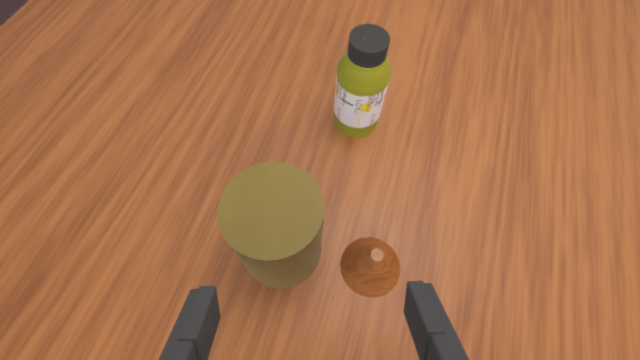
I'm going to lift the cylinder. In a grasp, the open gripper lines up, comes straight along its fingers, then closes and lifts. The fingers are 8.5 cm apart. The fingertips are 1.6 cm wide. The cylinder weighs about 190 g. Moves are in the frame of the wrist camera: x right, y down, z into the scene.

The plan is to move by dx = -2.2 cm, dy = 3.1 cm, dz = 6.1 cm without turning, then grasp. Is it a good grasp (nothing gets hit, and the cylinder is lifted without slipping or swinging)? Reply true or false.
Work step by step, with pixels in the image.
Open fingertips: (212, 317) and (347, 314)
Their height above the table: 2.1 cm
Way in: clear.
Between the pads: nothing. They close 2.0 cm short of it.
Answer: false

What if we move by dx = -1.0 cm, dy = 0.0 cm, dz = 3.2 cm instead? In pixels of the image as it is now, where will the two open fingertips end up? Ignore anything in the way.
(217, 281) and (371, 277)

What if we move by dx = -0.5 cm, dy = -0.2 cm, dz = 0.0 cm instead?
(206, 297) and (393, 292)
